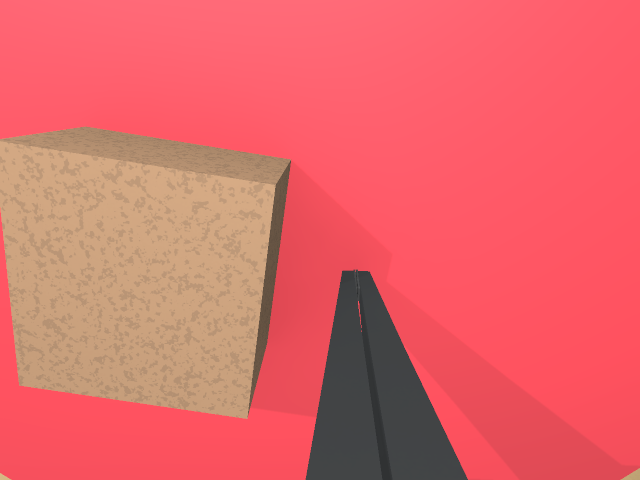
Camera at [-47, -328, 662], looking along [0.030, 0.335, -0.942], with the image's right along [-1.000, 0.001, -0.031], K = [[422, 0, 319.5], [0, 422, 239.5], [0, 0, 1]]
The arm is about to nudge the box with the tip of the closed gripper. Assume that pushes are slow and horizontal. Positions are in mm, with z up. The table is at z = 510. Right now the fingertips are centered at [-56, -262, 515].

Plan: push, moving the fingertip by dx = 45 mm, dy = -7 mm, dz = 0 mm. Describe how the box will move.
It slides along with almost no turn.

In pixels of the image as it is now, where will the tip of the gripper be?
[236, 257]

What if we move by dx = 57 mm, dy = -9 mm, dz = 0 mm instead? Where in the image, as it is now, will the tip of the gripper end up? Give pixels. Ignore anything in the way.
[205, 250]

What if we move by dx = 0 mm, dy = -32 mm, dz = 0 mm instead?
[357, 192]
